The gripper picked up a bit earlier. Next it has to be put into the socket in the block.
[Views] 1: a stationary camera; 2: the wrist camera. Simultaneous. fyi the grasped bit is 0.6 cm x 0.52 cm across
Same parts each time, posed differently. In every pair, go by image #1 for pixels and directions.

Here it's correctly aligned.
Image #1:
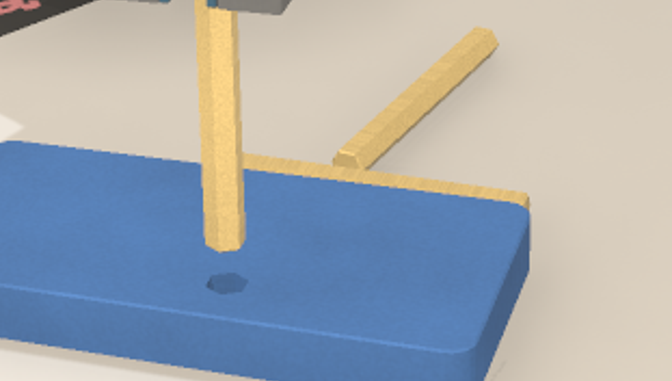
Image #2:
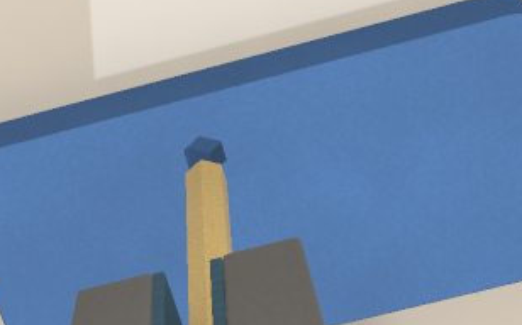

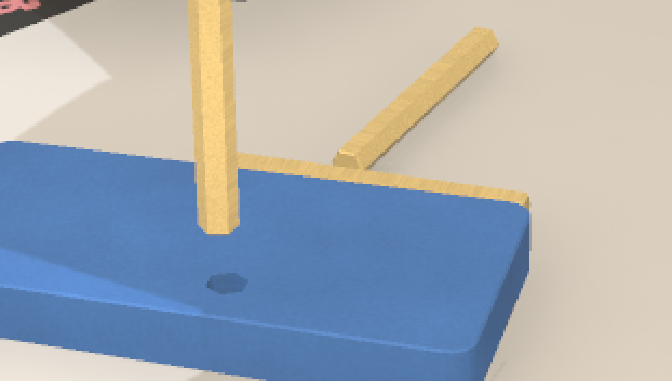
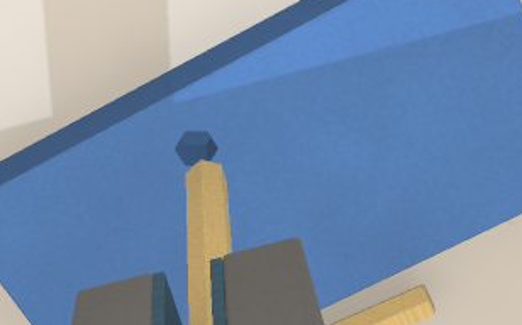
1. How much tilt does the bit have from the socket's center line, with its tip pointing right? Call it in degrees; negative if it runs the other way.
0
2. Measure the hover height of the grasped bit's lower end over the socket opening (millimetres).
9 mm
